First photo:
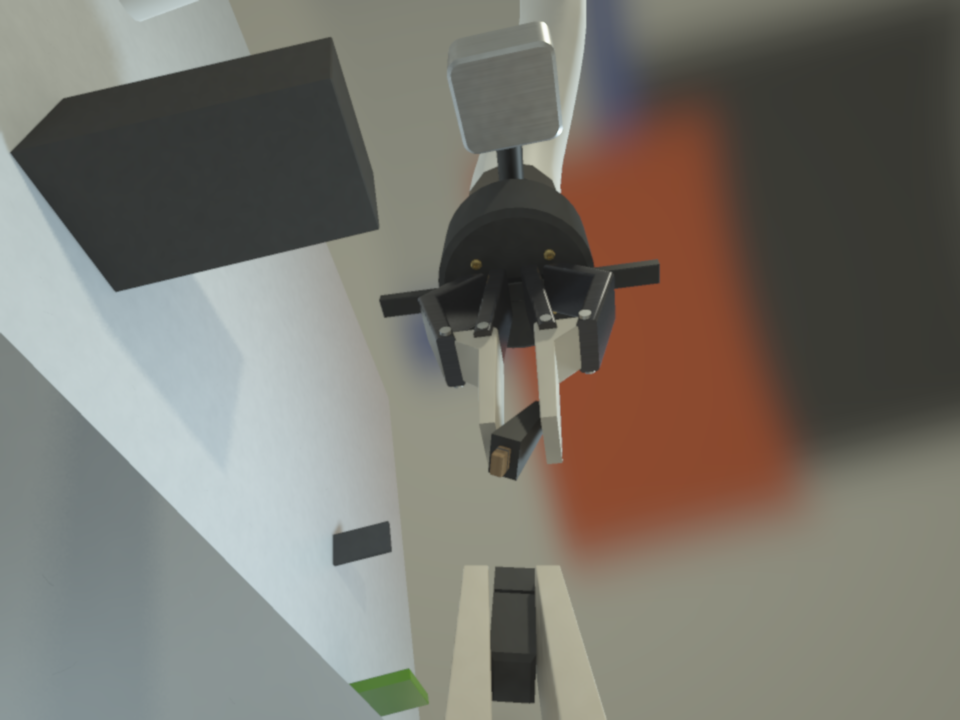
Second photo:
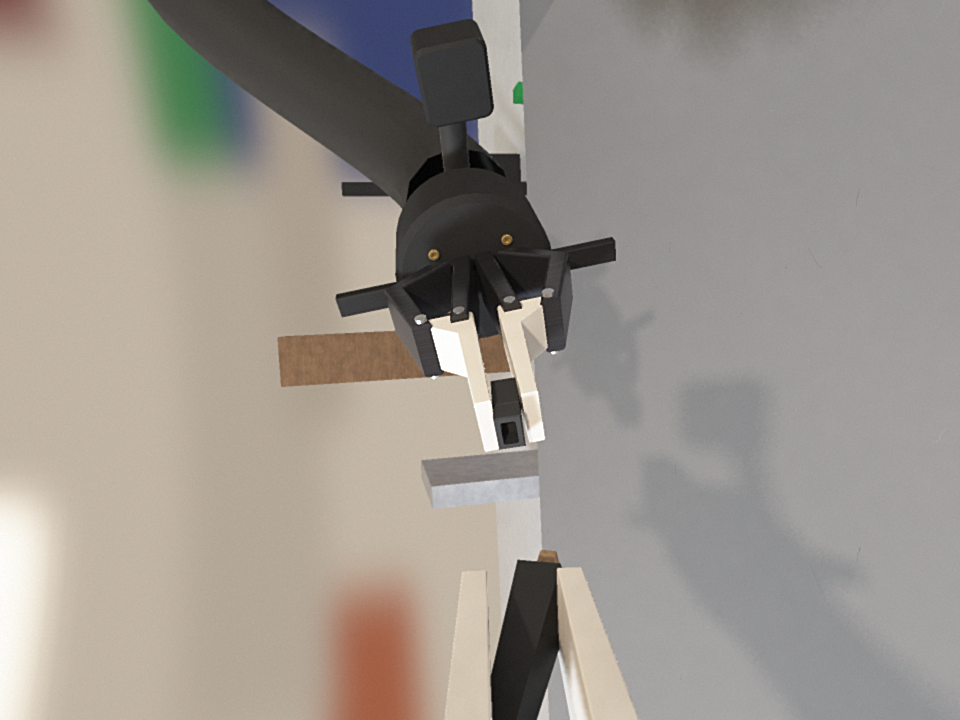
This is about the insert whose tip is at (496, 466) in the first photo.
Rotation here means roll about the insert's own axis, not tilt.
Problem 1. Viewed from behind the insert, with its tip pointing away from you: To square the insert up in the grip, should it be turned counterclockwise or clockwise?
clockwise
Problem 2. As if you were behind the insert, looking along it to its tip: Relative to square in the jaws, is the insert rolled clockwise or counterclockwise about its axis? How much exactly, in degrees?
14° counterclockwise
